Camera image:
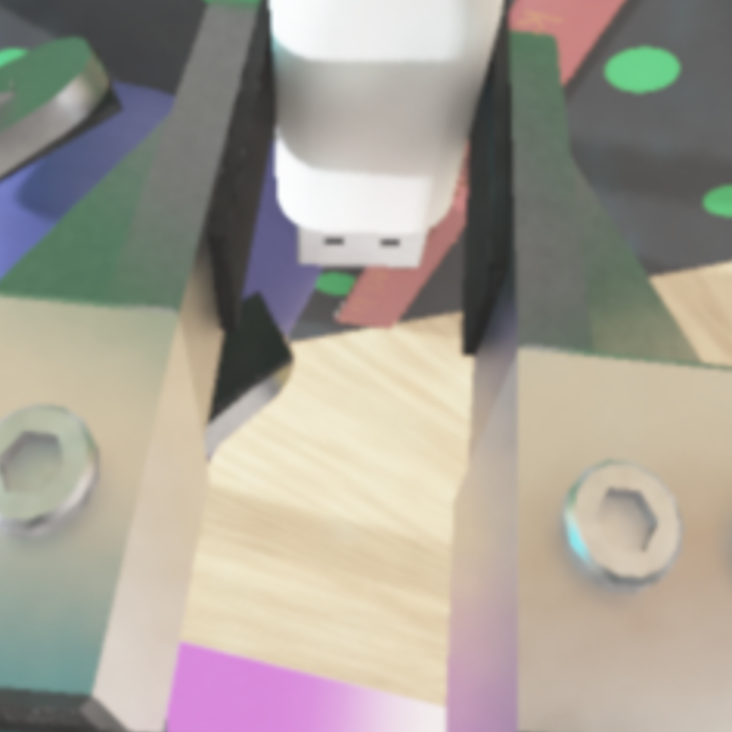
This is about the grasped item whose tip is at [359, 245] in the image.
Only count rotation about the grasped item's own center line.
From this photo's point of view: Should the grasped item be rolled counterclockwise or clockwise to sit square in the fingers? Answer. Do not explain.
Clockwise
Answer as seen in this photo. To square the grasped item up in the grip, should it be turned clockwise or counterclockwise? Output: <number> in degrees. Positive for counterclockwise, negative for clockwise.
-5
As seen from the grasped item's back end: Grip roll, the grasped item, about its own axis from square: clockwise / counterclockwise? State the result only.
Counterclockwise
